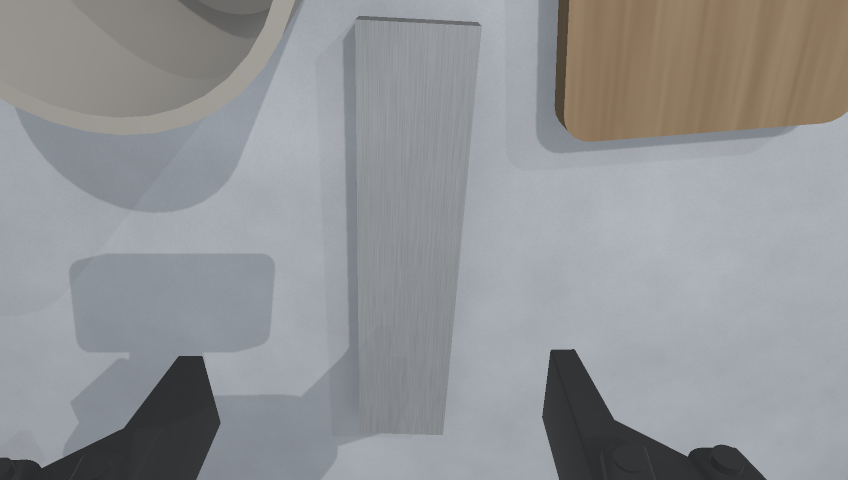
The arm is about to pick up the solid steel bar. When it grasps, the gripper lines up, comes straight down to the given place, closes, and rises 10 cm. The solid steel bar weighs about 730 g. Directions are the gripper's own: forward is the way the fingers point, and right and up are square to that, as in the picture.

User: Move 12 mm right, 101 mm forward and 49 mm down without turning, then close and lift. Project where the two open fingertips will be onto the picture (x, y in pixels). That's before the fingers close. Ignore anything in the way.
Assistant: [345, 305] and [512, 302]

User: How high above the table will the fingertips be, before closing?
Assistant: 7 mm

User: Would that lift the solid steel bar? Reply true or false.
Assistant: true

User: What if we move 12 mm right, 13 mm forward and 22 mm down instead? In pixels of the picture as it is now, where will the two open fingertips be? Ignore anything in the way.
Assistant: [295, 417] and [575, 412]

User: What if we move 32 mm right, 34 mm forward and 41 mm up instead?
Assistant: [363, 150] and [668, 144]

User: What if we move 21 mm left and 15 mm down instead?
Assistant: [130, 442] and [445, 436]

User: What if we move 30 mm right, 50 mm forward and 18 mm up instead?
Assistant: [368, 212] and [621, 207]
